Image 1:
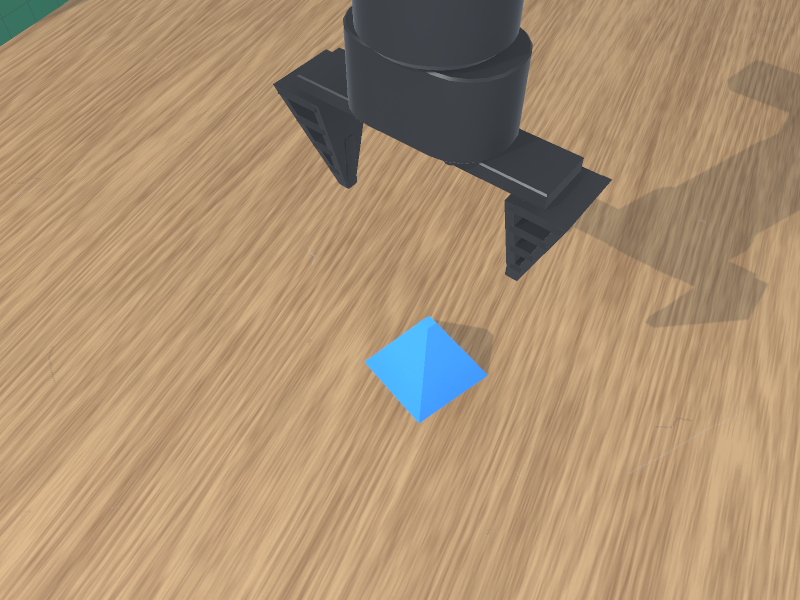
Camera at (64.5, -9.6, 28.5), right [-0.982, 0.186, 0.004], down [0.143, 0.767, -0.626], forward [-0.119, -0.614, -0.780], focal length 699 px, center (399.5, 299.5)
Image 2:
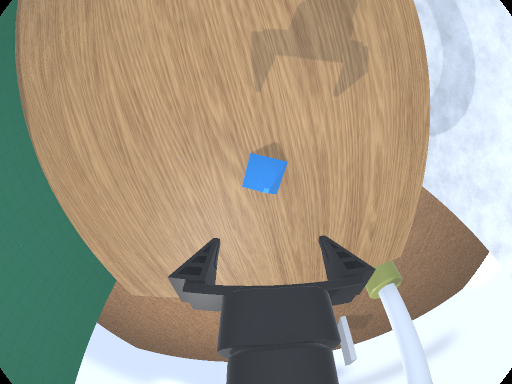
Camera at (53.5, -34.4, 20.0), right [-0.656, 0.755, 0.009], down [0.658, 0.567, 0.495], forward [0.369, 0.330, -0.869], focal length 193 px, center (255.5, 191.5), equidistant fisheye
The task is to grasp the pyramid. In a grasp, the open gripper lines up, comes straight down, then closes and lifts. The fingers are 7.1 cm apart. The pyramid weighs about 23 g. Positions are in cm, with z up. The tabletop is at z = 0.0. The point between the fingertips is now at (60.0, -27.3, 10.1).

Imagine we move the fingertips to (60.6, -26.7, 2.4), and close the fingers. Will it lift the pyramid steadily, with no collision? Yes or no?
No
